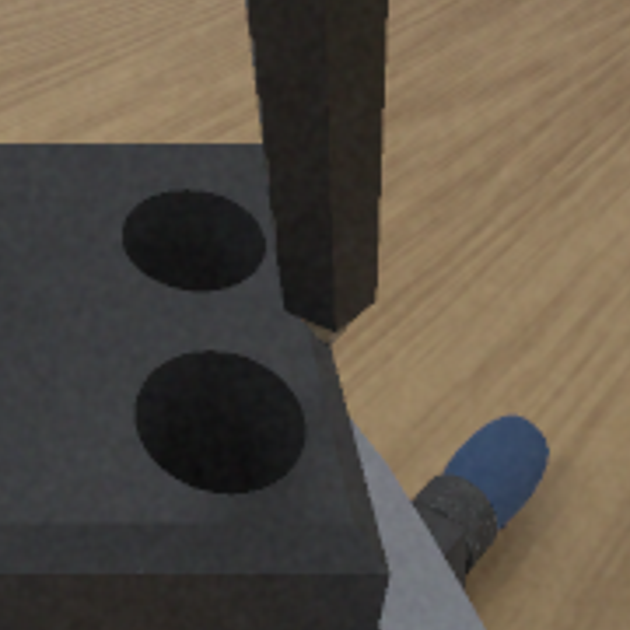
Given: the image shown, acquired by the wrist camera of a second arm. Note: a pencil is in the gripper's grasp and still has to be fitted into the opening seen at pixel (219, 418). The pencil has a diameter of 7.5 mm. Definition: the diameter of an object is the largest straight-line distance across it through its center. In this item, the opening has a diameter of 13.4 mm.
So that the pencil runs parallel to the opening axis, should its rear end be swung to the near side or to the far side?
far side
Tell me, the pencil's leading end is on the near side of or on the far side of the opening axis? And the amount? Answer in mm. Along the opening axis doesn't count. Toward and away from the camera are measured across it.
6 mm to the far side
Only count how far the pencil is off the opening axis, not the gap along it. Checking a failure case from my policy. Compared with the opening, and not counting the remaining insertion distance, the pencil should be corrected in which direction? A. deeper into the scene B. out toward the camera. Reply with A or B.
B
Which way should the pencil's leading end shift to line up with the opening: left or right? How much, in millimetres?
8 mm left
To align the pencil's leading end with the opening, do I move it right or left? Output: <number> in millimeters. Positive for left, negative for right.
+8
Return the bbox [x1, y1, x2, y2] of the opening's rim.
[134, 351, 305, 493]
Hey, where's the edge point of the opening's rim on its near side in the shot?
(207, 491)
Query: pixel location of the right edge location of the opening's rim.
(305, 436)
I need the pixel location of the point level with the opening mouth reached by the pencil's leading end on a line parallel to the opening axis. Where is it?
(323, 374)
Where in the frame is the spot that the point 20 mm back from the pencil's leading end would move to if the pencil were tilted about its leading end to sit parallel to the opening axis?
(358, 144)
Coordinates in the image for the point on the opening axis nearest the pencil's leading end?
(222, 384)
